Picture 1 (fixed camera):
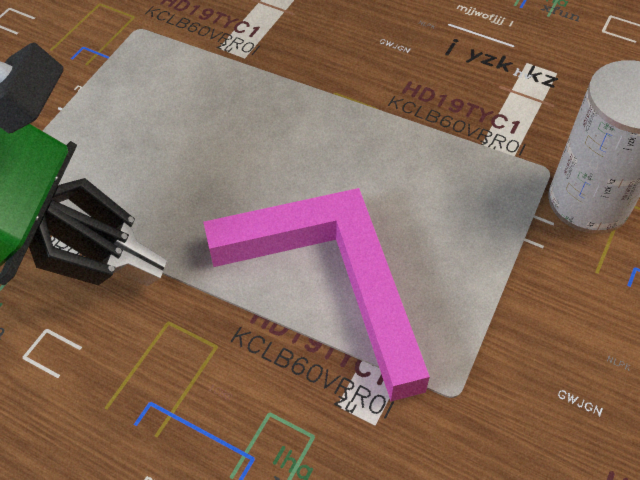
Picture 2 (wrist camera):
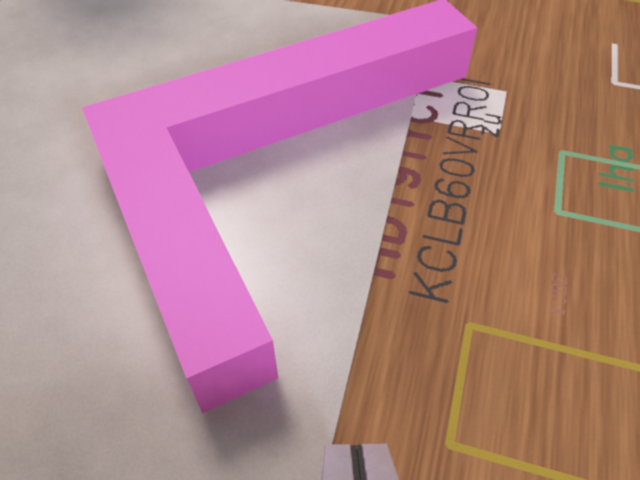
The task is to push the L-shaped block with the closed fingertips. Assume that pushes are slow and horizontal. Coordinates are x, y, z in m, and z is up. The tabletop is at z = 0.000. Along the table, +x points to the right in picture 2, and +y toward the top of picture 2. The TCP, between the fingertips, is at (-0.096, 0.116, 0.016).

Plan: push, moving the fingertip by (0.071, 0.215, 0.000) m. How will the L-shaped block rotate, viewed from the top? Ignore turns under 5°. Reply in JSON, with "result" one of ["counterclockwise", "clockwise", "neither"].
{"result": "neither"}
